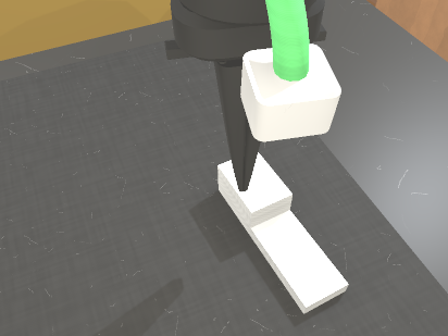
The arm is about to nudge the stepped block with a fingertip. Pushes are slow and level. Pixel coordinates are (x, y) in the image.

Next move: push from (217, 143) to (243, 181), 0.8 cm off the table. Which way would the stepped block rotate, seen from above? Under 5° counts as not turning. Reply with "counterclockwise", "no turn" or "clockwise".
no turn
